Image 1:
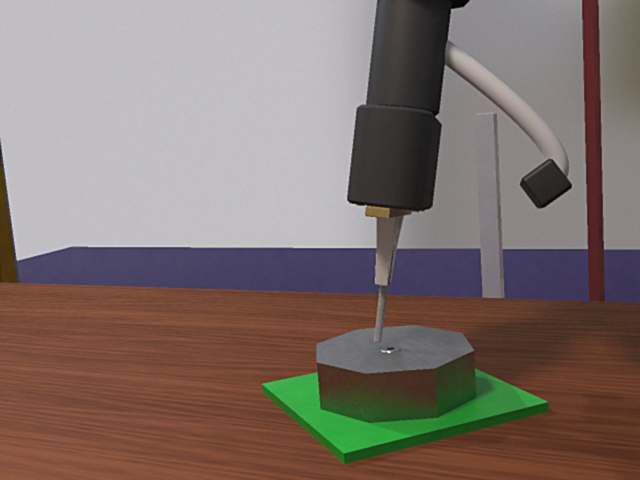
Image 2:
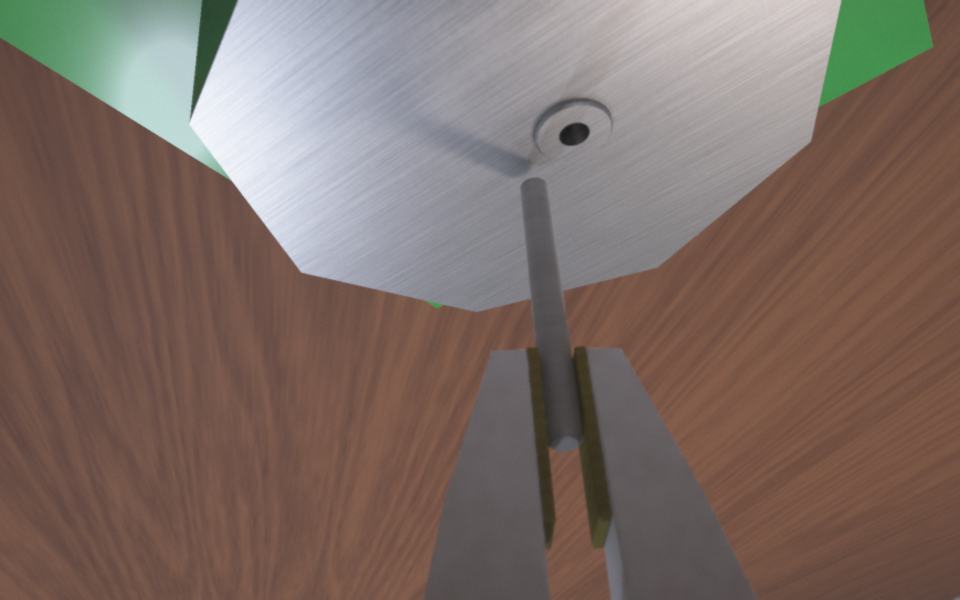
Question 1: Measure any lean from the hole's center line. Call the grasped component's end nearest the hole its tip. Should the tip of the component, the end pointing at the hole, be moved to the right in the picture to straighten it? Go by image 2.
No

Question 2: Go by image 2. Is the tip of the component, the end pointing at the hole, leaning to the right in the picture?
Yes

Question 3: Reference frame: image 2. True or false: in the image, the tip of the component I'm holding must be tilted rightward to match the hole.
False

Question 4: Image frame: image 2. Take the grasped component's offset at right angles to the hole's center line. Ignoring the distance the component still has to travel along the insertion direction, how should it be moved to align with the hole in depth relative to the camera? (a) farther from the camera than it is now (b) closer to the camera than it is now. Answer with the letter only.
b

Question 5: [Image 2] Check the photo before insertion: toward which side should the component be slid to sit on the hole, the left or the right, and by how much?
The right, 9.3 mm

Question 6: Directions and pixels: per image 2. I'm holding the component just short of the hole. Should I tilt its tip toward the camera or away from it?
Toward the camera.
